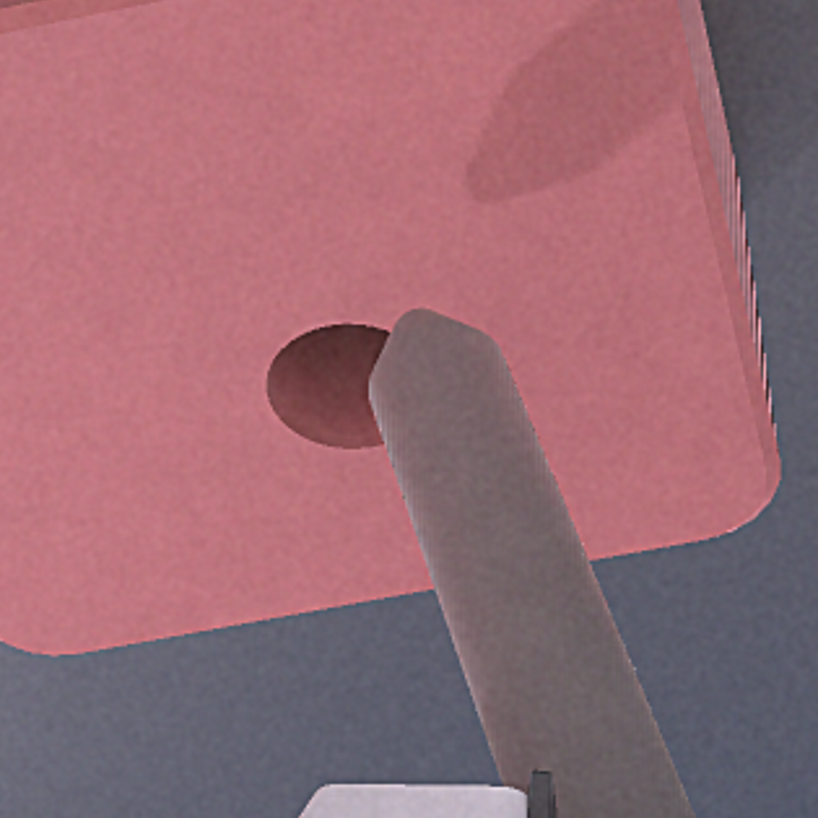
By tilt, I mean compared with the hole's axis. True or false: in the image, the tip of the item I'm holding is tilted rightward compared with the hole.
False
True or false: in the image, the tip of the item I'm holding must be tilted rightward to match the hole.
True
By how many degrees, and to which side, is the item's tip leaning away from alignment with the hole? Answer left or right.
14 degrees, left
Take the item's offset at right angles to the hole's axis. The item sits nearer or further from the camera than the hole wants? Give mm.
Nearer, 7 mm.
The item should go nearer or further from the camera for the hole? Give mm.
Further, 7 mm.
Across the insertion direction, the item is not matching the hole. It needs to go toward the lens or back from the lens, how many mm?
Back from the lens, 7 mm.
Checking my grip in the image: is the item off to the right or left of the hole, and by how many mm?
Right, 3 mm
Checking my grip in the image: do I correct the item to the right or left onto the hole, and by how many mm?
Left, 3 mm
